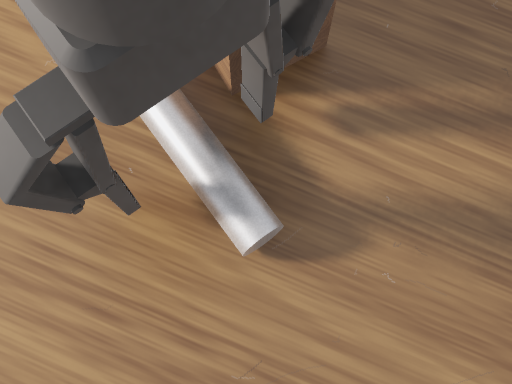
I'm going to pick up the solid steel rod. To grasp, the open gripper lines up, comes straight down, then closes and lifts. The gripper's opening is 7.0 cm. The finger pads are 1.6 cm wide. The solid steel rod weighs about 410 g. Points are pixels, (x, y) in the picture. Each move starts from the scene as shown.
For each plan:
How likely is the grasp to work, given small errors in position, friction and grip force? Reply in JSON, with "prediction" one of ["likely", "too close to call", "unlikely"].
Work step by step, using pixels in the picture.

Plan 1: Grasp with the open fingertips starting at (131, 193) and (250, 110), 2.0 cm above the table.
Way in: clear.
The fingers overlap it by 0.4 cm from their tips.
They meet a corner or a slope.
That's too steep for friction to hold.
Answer: {"prediction": "unlikely"}

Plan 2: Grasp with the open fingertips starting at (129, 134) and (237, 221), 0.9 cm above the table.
Way in: a finger hits the solid steel rod at (242, 208).
Answer: {"prediction": "unlikely"}
